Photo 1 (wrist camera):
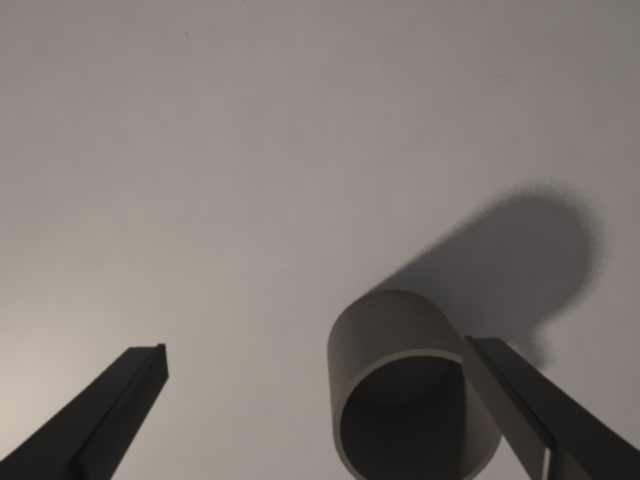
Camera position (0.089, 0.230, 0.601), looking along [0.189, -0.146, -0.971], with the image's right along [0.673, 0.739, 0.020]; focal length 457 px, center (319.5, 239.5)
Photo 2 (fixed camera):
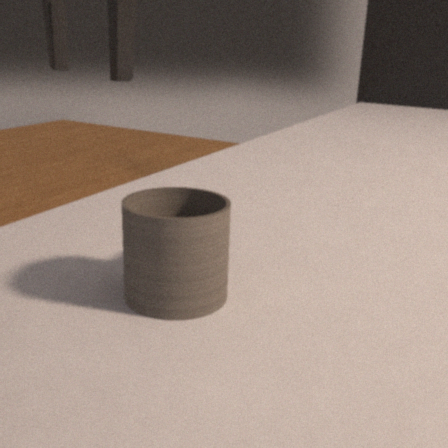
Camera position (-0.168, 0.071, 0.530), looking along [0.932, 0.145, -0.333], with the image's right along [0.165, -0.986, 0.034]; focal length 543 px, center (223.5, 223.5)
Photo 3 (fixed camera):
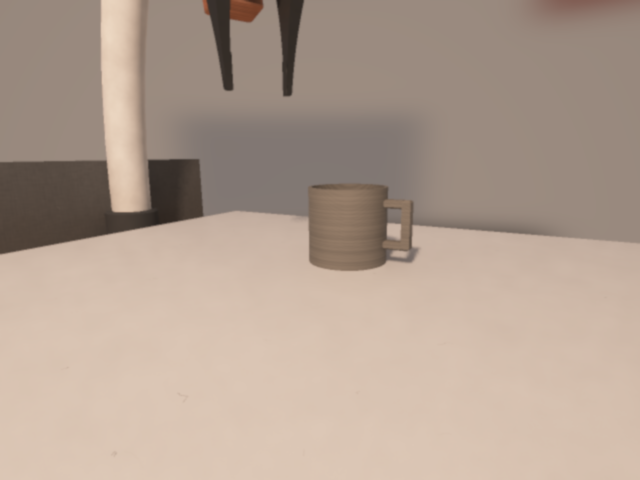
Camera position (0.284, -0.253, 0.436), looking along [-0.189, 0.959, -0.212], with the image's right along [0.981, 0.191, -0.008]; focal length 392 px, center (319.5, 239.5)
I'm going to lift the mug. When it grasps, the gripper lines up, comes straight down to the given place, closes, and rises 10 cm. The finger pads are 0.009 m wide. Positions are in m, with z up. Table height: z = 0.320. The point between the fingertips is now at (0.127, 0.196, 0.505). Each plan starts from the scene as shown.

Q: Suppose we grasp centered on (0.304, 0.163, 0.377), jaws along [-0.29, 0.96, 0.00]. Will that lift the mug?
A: No

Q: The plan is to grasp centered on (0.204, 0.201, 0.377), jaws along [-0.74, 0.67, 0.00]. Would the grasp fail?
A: No.

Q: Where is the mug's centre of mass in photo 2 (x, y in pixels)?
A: (180, 255)

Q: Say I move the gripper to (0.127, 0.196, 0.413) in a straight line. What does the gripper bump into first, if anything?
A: Nothing

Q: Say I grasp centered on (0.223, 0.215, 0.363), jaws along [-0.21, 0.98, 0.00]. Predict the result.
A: It's held firmly, and lifts cleanly.

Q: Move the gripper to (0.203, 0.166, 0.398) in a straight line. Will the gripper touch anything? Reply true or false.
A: false
